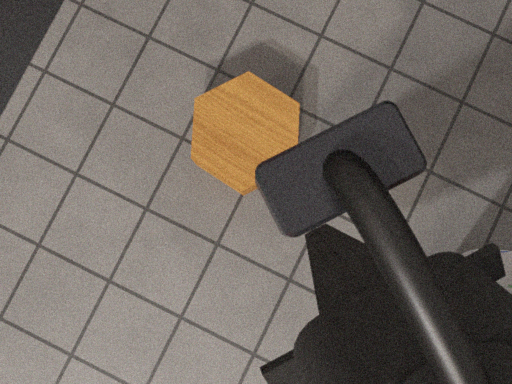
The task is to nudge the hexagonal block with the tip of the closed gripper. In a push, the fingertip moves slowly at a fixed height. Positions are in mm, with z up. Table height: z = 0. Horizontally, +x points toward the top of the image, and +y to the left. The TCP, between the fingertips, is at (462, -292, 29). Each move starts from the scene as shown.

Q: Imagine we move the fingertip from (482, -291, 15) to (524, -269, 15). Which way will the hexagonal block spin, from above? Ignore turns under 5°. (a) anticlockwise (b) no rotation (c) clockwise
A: a

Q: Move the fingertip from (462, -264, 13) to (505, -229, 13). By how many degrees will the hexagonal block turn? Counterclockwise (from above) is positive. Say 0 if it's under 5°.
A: -21

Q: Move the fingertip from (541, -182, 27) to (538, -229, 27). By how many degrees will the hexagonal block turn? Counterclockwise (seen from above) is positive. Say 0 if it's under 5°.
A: -13

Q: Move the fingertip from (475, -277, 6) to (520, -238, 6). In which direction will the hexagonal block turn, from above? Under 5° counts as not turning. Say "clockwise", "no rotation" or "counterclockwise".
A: clockwise

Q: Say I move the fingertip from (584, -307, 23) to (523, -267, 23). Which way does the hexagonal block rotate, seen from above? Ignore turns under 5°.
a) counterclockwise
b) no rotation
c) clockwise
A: c

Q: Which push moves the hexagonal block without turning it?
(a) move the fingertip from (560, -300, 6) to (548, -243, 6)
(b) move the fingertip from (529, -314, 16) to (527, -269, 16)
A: (b)
